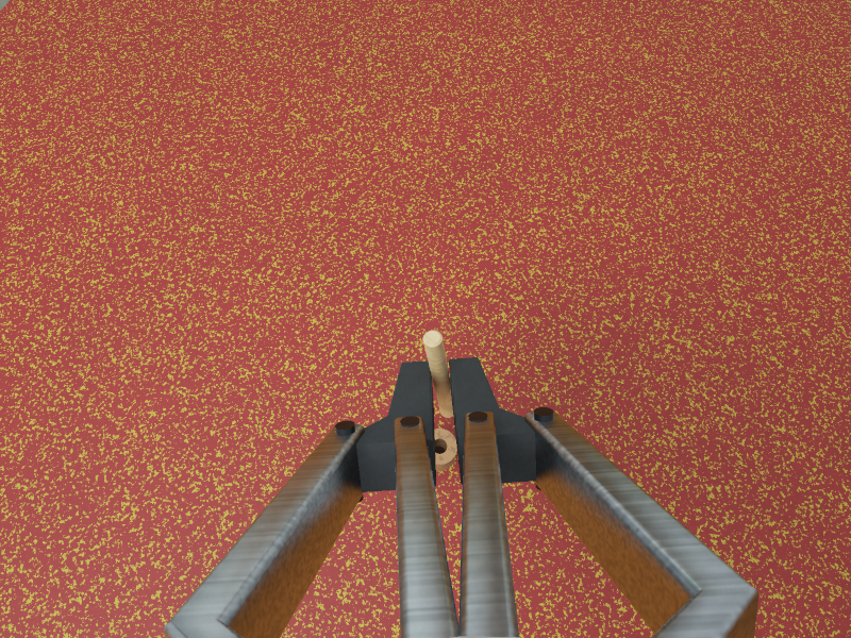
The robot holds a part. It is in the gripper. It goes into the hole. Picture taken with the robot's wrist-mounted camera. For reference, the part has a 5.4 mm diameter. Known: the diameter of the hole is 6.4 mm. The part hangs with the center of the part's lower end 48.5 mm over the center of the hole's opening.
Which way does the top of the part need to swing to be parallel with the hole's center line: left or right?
Right

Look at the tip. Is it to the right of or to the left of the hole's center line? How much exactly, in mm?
Right, 1.8 mm

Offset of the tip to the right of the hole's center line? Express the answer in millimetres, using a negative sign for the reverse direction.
1.8

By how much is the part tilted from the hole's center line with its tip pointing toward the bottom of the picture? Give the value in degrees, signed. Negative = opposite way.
8

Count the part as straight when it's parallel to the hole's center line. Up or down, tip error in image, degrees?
Down 8°

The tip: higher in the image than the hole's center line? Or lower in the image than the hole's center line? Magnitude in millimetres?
Higher, 2.5 mm

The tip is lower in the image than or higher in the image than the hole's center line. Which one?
Higher
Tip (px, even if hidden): x=448, y=411
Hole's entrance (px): x=439, y=446
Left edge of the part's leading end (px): x=442, y=411
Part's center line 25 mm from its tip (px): x=441, y=379
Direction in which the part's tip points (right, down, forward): [0.12, 0.54, 0.83]
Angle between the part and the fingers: 49°
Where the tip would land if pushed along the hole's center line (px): x=443, y=440
